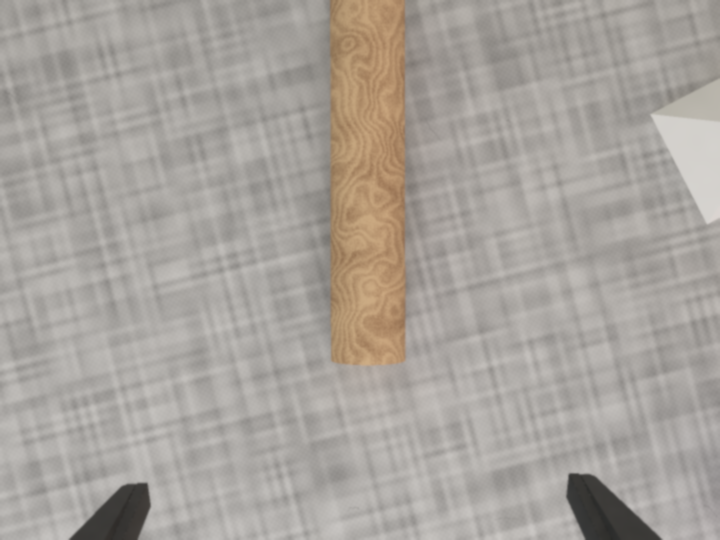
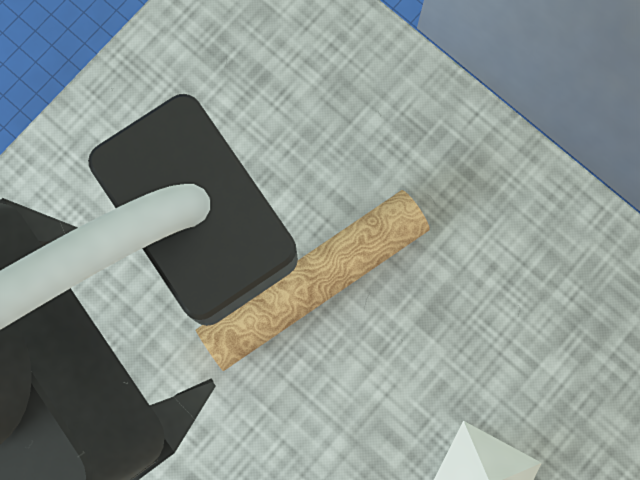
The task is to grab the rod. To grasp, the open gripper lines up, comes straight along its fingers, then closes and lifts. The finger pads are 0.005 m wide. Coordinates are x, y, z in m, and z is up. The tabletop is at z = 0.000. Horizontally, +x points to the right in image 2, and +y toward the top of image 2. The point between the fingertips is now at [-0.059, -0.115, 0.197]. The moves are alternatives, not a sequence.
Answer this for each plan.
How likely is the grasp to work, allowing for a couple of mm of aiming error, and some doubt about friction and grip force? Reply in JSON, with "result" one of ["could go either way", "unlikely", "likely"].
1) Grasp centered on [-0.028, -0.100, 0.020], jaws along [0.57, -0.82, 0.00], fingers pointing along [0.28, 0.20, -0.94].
{"result": "likely"}
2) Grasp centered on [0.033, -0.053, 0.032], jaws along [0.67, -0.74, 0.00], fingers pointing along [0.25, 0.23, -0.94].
{"result": "unlikely"}
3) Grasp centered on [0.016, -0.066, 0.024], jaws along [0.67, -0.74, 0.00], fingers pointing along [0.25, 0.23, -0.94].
{"result": "could go either way"}
